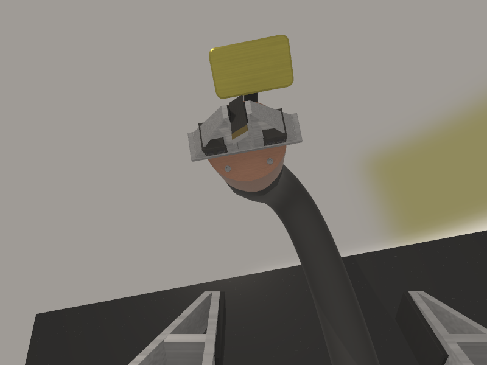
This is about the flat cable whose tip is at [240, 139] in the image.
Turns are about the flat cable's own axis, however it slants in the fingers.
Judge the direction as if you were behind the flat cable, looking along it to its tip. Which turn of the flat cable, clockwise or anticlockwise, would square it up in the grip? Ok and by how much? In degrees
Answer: Anticlockwise, 25°

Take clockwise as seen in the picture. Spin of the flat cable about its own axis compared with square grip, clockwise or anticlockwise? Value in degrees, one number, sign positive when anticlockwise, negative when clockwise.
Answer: 25
